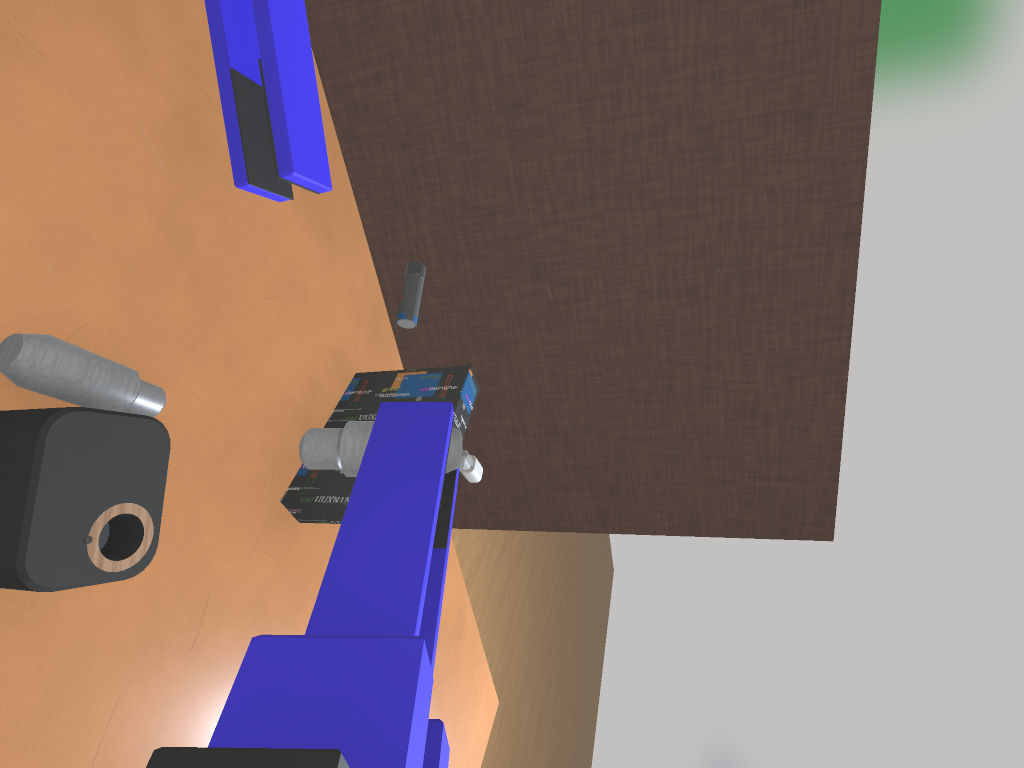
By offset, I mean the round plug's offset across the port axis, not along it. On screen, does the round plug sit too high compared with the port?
Yes
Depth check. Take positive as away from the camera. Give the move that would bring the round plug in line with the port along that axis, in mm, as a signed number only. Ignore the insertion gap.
-23.3
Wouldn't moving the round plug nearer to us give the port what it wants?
Yes
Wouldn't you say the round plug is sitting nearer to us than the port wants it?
No
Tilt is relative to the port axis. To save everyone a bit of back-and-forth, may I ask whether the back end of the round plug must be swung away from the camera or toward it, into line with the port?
Toward
